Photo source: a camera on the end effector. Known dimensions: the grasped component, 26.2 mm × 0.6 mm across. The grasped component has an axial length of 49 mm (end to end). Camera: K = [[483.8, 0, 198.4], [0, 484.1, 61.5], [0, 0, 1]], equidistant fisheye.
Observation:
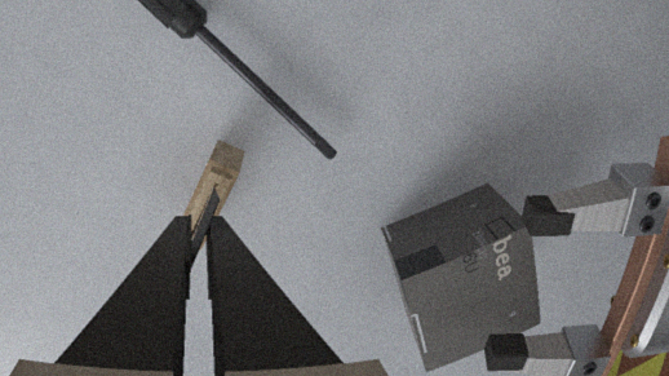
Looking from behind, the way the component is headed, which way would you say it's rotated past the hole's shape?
Counterclockwise.
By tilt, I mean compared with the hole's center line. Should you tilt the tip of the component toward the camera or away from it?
toward
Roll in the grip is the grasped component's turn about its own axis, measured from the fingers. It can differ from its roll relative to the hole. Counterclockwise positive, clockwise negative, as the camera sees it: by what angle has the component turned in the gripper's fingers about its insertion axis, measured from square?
-21.8°
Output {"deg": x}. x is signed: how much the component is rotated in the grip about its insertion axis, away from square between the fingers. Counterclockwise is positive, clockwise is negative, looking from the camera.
{"deg": -21.8}
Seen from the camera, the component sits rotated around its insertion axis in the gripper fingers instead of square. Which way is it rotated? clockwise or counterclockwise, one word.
clockwise
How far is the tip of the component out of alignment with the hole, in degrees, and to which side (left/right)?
2.8 degrees, left
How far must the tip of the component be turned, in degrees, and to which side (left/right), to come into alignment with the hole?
2.8 degrees, right
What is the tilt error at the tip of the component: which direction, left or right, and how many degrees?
Left, 2.8°
